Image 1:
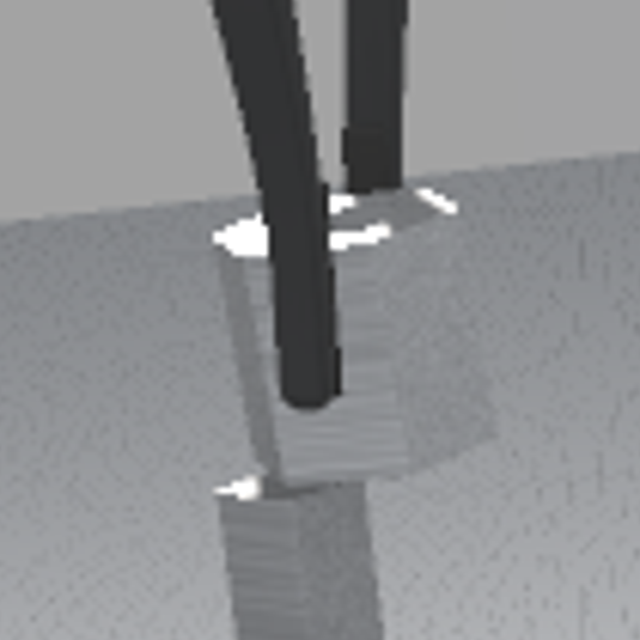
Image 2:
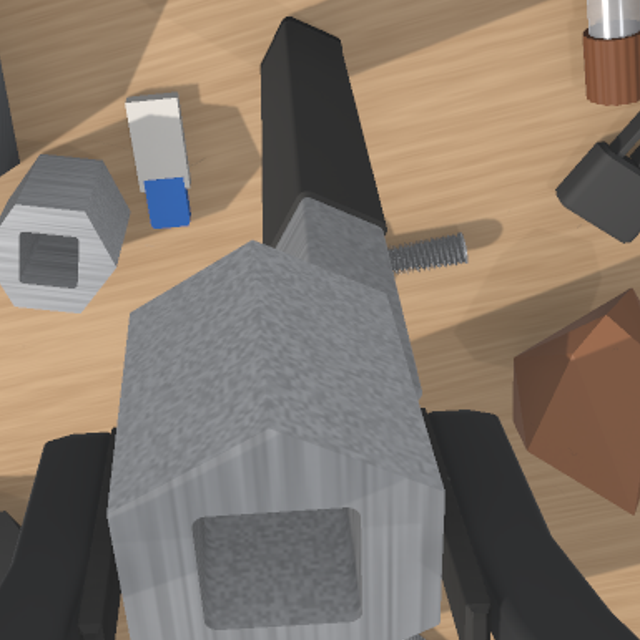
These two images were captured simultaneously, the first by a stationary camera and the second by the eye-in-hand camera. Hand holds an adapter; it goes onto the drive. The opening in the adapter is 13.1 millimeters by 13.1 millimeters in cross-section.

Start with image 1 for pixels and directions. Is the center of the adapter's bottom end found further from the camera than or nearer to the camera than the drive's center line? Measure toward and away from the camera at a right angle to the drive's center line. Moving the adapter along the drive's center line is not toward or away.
Further
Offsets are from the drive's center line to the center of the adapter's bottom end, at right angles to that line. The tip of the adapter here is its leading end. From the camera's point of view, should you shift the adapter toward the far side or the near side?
The near side
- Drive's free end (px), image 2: x=345, y=412
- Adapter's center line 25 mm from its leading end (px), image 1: x=337, y=243
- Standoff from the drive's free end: 1 mm
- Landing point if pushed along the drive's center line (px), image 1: x=376, y=460
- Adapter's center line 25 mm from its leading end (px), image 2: x=277, y=545
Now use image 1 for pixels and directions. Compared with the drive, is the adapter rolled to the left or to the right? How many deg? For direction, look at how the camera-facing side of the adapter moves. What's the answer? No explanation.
Right, 29°
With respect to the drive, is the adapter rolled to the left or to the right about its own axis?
Right
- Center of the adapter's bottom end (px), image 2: x=261, y=360
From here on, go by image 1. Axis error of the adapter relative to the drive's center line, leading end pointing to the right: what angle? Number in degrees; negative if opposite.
3
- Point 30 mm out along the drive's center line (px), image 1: x=256, y=230
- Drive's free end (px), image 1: x=289, y=483
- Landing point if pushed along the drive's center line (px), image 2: x=261, y=353
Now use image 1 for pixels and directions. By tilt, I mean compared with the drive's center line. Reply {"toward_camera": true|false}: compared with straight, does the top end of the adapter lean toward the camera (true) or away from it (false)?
{"toward_camera": true}
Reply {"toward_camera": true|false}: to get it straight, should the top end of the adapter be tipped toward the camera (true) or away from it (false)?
{"toward_camera": false}
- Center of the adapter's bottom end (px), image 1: x=375, y=449
